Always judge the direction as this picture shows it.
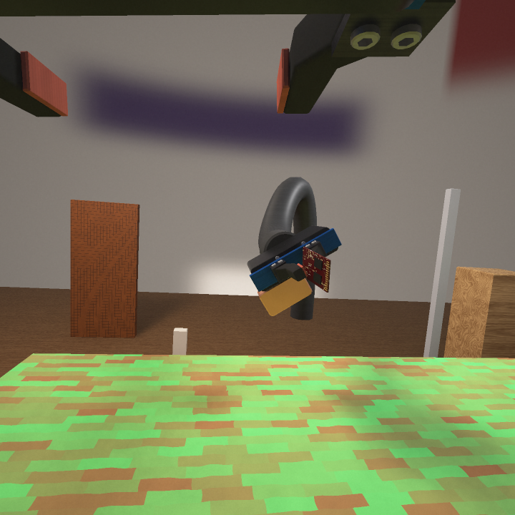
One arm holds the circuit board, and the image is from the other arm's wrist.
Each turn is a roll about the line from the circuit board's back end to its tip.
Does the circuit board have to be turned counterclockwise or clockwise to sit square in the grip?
counterclockwise
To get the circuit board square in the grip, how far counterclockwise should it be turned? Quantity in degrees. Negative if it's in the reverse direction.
28
